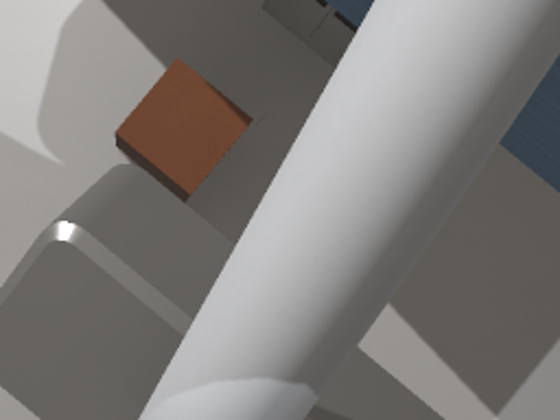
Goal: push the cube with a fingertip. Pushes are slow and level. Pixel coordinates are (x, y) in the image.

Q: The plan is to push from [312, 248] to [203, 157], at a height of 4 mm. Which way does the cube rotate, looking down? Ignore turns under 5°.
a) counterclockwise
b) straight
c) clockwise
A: b
